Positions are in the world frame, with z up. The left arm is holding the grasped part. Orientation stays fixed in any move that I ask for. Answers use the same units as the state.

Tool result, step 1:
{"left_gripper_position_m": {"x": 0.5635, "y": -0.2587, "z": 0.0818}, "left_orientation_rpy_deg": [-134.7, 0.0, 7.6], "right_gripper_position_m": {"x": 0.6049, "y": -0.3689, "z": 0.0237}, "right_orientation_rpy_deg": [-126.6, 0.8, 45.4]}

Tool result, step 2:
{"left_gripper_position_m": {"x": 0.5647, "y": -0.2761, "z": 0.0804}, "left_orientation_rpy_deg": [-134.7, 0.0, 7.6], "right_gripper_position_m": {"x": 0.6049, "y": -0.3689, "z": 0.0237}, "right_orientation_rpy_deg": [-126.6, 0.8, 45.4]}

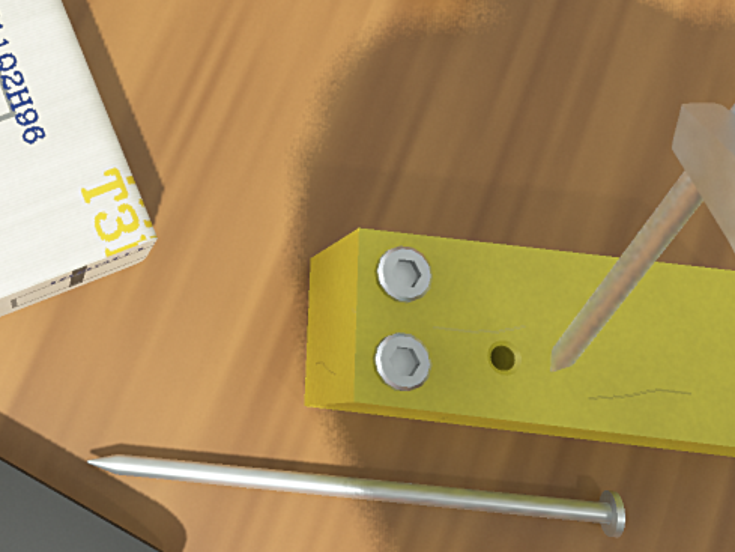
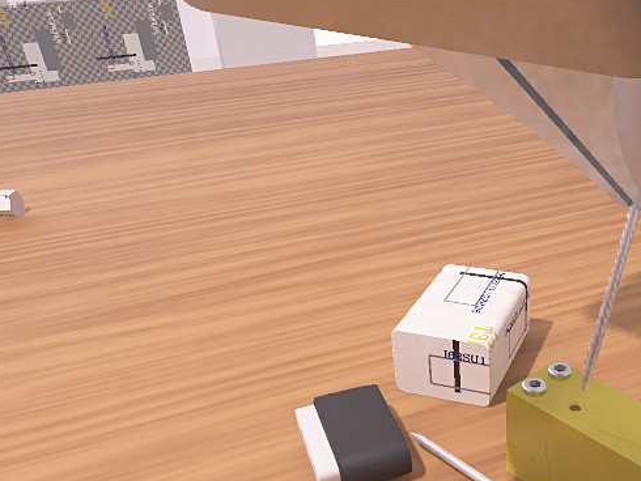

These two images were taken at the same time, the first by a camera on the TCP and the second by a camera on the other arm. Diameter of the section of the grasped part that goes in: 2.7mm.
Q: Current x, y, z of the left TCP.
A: {"x": 0.5647, "y": -0.2761, "z": 0.0804}

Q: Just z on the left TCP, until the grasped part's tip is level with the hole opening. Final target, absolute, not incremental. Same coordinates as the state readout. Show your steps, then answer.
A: Now at {"x": 0.5647, "y": -0.2761, "z": 0.0804}
Move by {"x": 0.0000, "y": 0.0000, "z": -0.0073}
x: 0.5647 + 0.0000 = 0.5647
y: -0.2761 + 0.0000 = -0.2761
z: 0.0804 - 0.0073 = 0.0731
Answer: {"x": 0.5647, "y": -0.2761, "z": 0.0731}

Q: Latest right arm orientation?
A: [-126.6, 0.8, 45.4]
